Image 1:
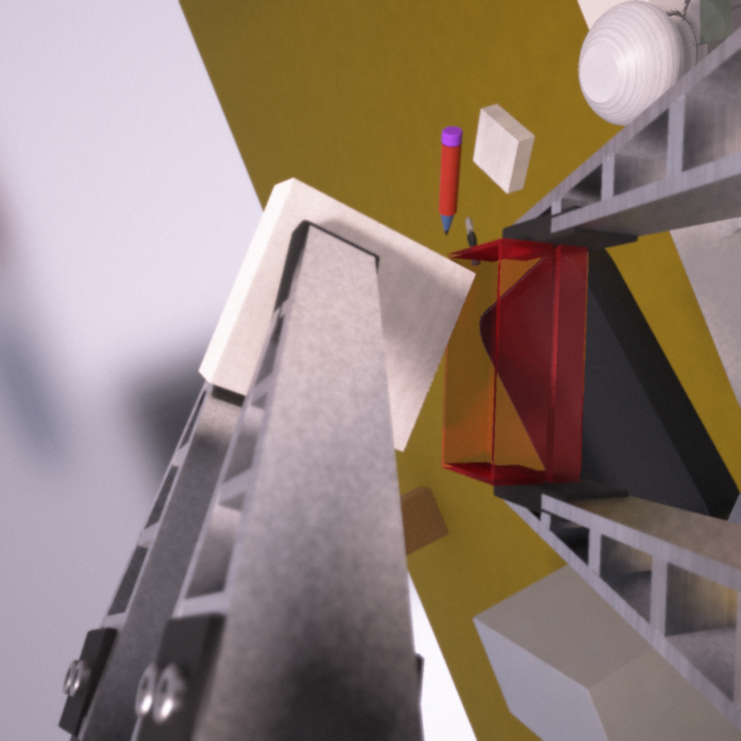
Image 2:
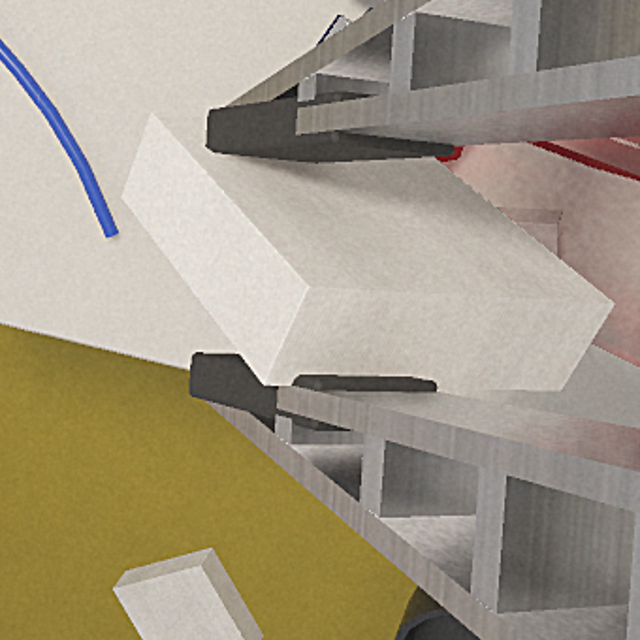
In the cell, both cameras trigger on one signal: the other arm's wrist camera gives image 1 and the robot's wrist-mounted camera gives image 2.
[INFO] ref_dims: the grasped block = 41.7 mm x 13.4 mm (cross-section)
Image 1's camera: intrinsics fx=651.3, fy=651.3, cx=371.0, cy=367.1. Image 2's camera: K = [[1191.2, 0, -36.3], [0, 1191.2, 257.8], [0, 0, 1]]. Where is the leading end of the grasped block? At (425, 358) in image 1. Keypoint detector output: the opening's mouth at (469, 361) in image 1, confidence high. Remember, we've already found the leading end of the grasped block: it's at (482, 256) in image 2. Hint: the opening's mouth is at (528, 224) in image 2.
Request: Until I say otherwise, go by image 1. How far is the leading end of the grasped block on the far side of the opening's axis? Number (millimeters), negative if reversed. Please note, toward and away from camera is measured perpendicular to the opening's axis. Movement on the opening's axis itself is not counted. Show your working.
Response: Image 1: leading end at (425, 358), opening at (469, 361)
Image 2: leading end at (482, 256), opening at (528, 224)
Let g be the gap along the axis, d the offset away from image 1's camera, and s the offset downward in image 1
s ≈ -0.4 mm
In image 1 it looks 9.8 mm out along the axis: 0.87 g + 0.5 d = 9.8
In image 2 it looks 2.5 mm across the axis (down is positive): 0.78 d + 0.63 s = 2.5
Solving: g = 9.2 mm, d = 3.5 mm
Answer: 3.5
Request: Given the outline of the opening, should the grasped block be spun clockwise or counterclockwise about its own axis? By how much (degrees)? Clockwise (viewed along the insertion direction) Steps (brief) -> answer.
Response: Across its leading end, its midline runs from (390, 443) to (460, 273)
Matched to the opening, that would run from (395, 446) to (454, 273)
So it's rolled about 7° clockwise
Answer: counterclockwise, 7 degrees
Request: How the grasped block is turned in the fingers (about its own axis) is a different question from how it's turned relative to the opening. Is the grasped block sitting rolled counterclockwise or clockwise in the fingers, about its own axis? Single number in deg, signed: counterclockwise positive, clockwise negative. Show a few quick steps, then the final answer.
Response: Across its leading end, its midline runs from (390, 443) to (460, 273)
Square in the fingers, that would run from (417, 444) to (433, 283)
So it's rolled about 31° clockwise
Answer: -31
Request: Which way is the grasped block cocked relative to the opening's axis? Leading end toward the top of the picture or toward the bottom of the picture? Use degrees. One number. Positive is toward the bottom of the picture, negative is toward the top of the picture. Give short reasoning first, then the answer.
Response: Leading end at (425, 358)
30 mm back along its center line: (309, 307)
If it were straight, that would be at (297, 354)
The difference has a component of 47.0 px toward the top of the picture
At about 4.8 px/mm, that's 47.0 / 4.8 = 9.8 mm
Its tail end leans asin(9.8 / 30) = 19° that way, so its leading end points toward the bottom of the picture
Answer: 19
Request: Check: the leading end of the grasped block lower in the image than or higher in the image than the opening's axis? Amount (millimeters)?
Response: higher, 0.4 mm
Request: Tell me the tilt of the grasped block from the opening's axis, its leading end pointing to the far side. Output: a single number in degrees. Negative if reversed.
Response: 4
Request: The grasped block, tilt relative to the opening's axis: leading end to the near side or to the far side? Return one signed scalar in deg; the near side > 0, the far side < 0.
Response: -4
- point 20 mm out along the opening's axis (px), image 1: (388, 358)
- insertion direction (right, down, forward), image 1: [0.93, 0.02, 0.37]
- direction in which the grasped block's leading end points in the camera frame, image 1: [0.84, 0.35, 0.42]
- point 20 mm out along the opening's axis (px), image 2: (449, 246)
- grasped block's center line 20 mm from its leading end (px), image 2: (364, 247)
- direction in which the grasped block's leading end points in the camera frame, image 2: [0.93, 0.05, 0.36]
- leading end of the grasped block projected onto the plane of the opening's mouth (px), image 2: (517, 245)
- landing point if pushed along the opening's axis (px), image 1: (462, 359)
